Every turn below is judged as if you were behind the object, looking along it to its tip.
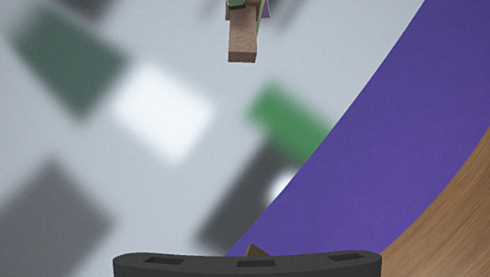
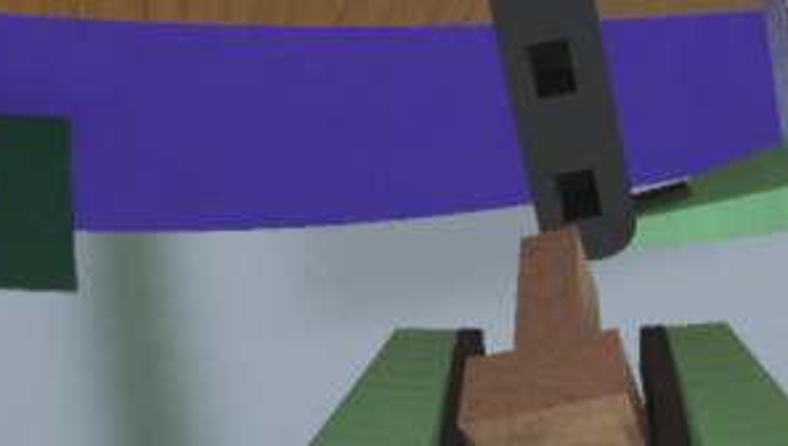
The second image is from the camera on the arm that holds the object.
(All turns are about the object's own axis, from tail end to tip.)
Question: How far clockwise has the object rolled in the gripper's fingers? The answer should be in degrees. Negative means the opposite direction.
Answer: -15

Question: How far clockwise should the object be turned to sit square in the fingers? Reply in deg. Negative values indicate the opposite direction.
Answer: 15
